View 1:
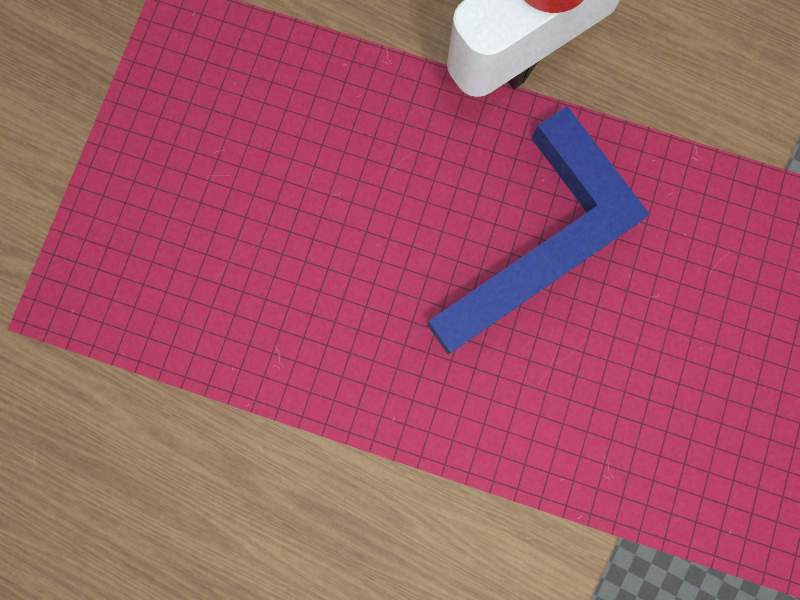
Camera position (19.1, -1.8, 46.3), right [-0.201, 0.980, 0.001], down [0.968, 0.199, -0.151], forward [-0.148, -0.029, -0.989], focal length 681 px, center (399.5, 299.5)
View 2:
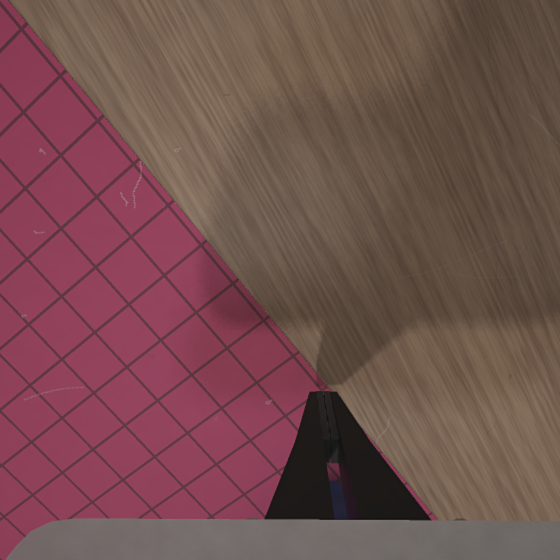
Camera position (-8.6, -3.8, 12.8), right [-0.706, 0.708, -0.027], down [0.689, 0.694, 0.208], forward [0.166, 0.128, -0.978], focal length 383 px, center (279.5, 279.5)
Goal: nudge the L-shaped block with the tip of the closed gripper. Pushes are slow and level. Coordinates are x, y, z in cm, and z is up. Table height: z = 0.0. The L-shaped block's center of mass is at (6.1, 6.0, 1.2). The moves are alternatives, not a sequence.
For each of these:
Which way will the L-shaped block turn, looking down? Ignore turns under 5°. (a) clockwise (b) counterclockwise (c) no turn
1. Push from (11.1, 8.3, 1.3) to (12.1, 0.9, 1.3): a
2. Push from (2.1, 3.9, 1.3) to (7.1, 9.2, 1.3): a
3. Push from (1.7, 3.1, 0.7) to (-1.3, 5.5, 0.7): a
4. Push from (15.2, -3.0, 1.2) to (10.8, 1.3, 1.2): c
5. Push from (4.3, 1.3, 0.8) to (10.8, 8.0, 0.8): b
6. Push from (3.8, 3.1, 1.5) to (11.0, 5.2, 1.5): b
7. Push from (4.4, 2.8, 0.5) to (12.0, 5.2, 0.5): b
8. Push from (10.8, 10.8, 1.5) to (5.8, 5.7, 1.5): c
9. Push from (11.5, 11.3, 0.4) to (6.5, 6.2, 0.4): c
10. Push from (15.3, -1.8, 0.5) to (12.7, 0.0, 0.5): c
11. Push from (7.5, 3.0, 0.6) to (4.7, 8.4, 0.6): c
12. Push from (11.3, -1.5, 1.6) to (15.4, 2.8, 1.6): b
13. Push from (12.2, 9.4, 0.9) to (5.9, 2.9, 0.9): a
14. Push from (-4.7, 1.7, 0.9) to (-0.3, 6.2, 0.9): a
